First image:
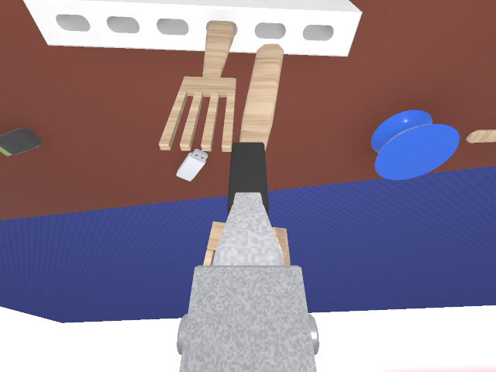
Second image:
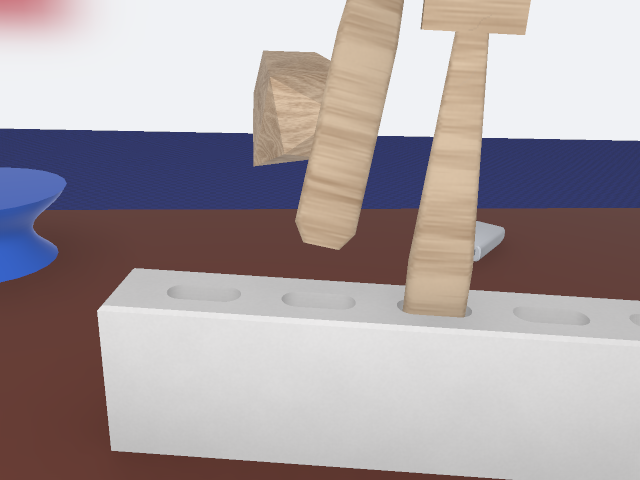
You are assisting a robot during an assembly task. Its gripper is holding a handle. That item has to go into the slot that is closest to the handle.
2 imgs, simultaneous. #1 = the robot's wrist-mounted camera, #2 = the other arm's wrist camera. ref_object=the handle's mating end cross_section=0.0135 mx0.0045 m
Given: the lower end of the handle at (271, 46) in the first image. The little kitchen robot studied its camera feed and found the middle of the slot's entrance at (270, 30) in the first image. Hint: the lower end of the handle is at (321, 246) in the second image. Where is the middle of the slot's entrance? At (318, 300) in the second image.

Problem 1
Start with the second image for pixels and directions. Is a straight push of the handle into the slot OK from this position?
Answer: No. Swing the handle's tail end 9.4 degrees left and 19.7 degrees closer to the camera, pivoting on its leading end. Twist it 10.6 degrees clockwise, as seen from its tail end. Shift the handle 3 mm closer to the camera. Then push it straight in.
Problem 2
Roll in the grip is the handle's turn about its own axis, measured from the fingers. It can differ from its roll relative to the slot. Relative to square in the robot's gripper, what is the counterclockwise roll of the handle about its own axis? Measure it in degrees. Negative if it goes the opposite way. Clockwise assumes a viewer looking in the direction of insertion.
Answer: 6.9
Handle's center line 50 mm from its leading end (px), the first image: (255, 130)
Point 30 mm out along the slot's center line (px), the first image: (274, 53)
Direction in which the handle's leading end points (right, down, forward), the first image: [0.17, -0.92, 0.35]
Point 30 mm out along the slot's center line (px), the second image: (326, 165)
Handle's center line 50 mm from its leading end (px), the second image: (372, 18)
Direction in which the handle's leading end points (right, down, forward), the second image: [-0.22, 0.98, 0.02]
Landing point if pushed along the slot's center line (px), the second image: (318, 293)
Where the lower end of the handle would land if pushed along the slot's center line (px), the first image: (269, 38)
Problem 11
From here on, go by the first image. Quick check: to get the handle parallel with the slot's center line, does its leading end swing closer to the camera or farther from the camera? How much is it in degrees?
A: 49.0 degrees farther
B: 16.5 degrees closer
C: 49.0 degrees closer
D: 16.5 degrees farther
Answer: D
